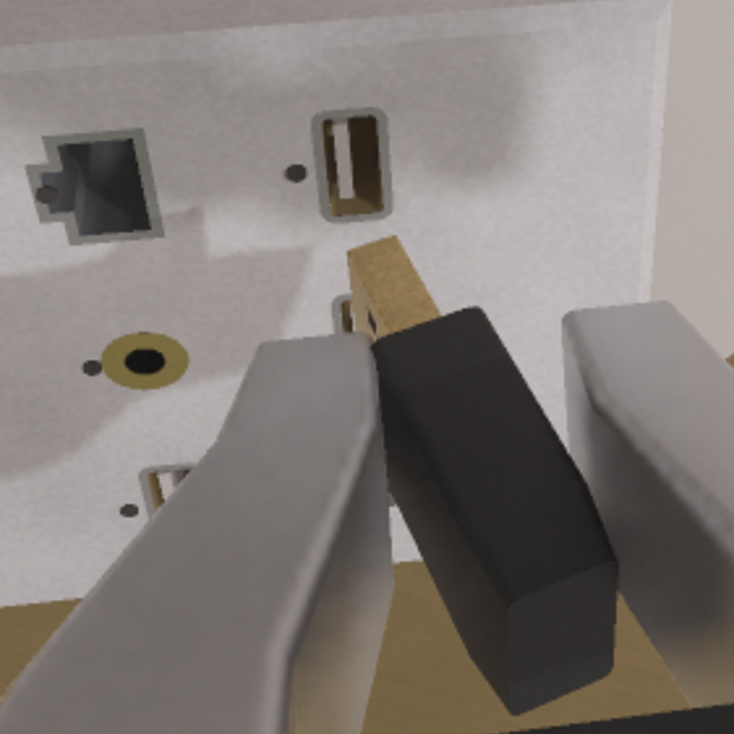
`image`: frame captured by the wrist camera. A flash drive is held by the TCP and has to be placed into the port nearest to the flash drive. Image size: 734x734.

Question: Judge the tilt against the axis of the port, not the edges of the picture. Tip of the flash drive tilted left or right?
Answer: Left
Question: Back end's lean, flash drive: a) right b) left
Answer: a
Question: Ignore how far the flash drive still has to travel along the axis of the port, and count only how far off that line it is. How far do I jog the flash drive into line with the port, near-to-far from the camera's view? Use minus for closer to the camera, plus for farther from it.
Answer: +3 mm
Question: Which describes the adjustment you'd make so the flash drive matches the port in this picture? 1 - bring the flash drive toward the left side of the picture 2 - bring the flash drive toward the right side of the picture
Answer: 1
